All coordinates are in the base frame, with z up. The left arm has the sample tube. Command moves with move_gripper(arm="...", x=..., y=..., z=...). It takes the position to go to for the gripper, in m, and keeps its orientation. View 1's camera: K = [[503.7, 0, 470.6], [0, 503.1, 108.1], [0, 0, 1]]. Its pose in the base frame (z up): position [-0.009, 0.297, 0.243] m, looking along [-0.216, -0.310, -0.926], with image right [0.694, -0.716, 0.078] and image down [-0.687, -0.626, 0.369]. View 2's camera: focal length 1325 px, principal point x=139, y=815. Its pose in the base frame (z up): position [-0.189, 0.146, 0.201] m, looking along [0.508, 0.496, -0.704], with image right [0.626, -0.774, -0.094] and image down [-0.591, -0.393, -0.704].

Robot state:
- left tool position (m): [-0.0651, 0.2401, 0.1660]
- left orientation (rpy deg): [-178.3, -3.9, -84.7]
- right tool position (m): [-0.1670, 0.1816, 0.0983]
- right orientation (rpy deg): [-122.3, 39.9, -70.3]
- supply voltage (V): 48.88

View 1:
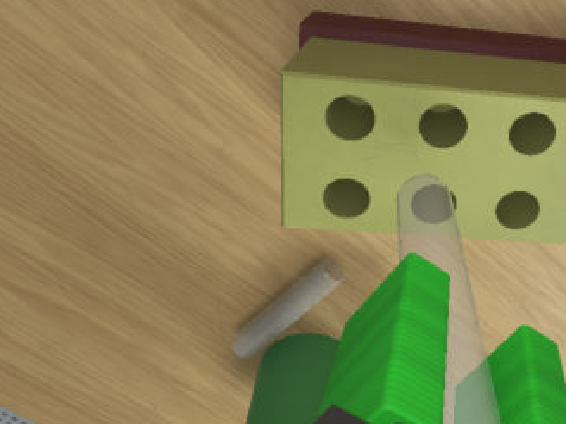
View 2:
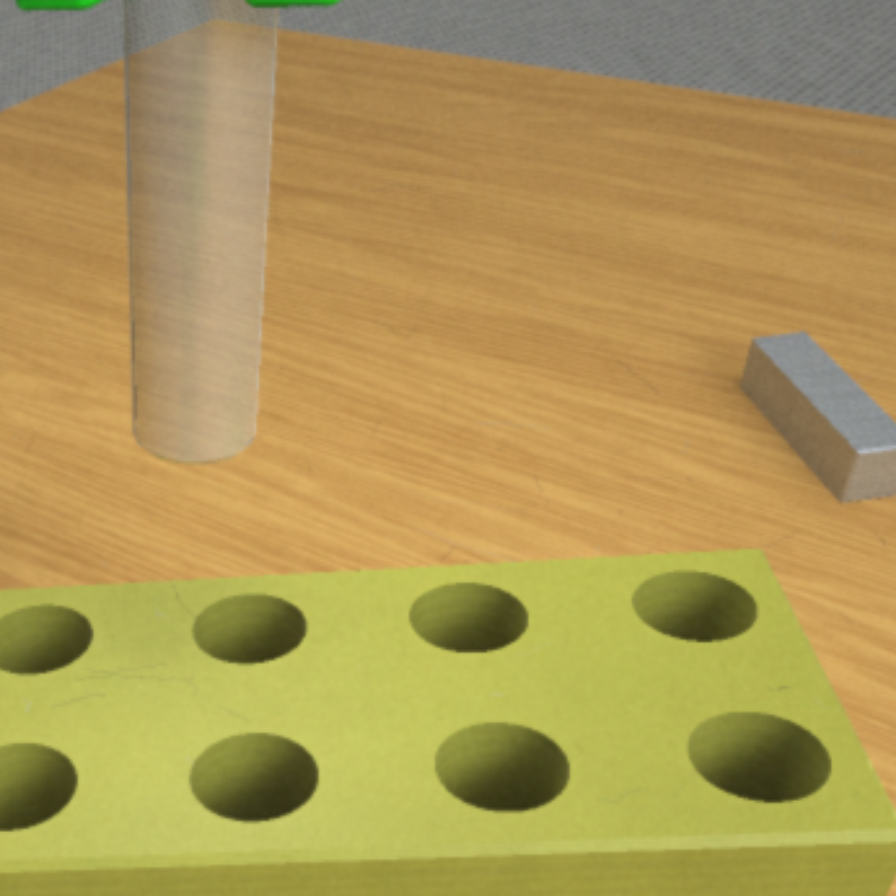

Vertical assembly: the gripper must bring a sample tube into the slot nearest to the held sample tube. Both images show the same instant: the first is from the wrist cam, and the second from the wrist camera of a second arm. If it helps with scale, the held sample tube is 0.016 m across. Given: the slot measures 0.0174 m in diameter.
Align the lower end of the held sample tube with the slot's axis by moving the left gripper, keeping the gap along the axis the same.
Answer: move_gripper(arm="left", x=-0.0558, y=0.2395, z=0.1660)
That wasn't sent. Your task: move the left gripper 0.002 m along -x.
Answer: move_gripper(arm="left", x=-0.0671, y=0.2401, z=0.1660)
